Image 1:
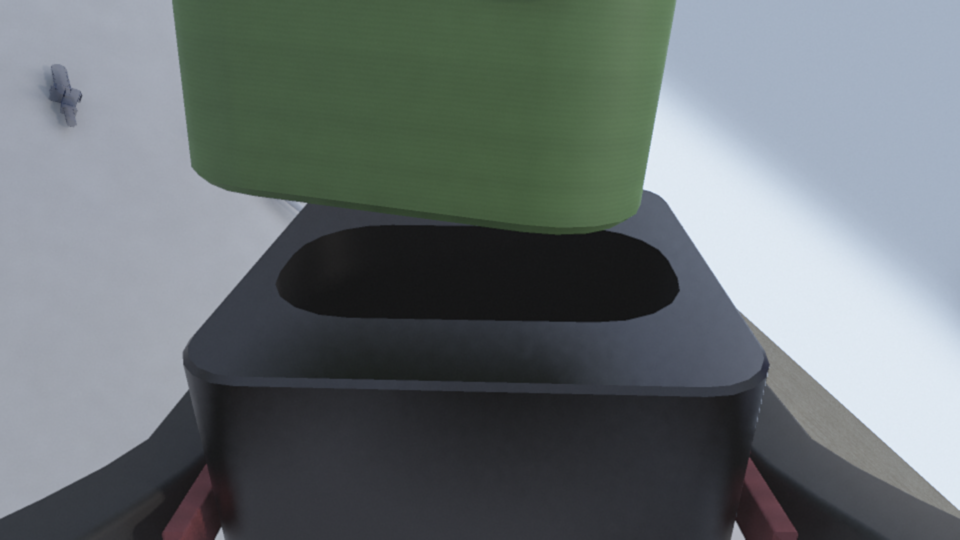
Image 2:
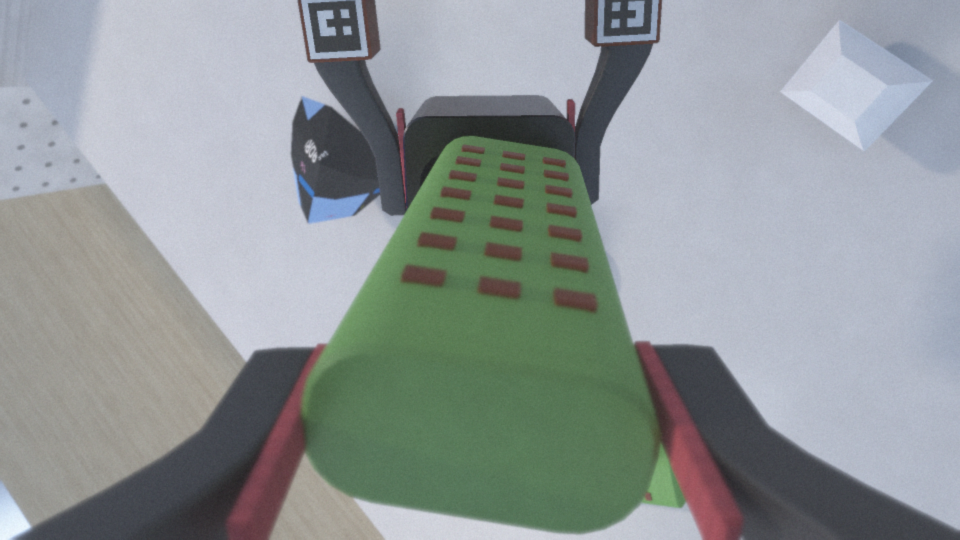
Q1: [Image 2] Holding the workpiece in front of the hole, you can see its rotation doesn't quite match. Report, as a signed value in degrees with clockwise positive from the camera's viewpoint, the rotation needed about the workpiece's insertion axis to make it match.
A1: -9 degrees
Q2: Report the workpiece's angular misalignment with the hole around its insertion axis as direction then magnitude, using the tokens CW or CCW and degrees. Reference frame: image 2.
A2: CW 9
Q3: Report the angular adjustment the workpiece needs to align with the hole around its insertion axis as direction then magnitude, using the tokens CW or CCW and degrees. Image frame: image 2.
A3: CCW 9
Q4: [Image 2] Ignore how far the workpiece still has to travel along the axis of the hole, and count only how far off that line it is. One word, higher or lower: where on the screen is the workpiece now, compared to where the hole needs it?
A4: higher
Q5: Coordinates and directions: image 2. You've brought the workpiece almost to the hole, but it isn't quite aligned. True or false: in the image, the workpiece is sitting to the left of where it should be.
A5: False
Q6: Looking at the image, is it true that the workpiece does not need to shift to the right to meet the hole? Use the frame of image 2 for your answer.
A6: Yes
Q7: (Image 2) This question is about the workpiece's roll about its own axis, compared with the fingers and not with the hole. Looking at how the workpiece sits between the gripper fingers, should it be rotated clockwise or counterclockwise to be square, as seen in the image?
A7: Counterclockwise
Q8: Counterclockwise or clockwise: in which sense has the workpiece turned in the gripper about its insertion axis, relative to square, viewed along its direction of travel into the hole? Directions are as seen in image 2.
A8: Clockwise
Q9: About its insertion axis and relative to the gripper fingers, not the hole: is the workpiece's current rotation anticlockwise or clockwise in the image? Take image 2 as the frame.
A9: clockwise
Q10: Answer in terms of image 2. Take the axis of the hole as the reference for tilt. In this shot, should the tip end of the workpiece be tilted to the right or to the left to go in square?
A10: It should be tilted to the left.
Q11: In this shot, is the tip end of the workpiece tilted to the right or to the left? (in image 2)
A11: It's tilted to the right.
